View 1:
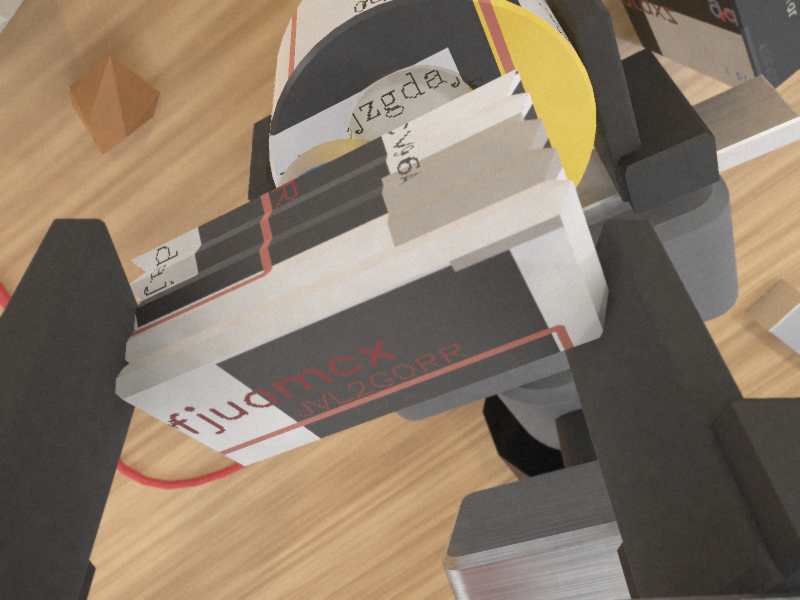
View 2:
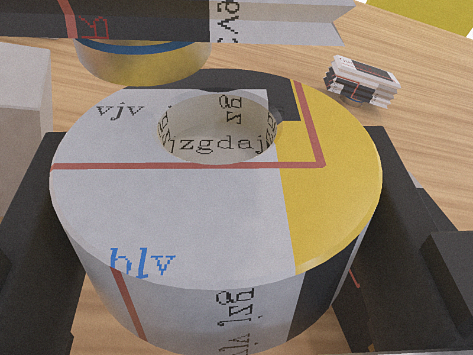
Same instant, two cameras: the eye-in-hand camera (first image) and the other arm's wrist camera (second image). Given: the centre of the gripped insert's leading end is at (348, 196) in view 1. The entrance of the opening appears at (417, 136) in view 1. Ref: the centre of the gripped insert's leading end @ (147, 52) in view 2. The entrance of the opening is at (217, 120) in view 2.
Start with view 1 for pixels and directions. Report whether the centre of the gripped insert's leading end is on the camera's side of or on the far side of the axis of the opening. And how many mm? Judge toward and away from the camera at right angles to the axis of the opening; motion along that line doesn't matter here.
Far side, 1.3 mm

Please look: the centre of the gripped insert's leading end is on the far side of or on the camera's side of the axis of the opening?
Far side

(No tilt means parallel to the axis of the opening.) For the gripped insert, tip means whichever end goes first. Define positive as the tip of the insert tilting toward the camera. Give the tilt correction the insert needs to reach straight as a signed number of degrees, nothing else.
-2

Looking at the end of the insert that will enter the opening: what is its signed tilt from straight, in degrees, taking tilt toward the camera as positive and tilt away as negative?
2°
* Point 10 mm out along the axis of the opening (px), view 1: (425, 173)
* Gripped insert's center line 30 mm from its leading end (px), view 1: (367, 356)
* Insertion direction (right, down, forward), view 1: [-0.09, -0.74, 0.67]
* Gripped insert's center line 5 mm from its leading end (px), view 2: (142, 23)
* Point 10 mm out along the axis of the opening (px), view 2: (216, 71)
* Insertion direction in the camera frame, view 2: [-0.02, 0.72, 0.69]
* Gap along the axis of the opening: 11.8 mm
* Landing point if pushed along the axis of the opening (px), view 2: (156, 111)
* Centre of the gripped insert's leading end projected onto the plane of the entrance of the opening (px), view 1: (346, 152)

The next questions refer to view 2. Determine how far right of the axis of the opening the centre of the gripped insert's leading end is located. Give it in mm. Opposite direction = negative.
-11.2

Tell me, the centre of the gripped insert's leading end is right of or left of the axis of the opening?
Left

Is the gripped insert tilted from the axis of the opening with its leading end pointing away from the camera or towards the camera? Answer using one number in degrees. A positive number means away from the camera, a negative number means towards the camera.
3

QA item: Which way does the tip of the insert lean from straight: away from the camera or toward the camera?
The tip leans 3° away from the camera.
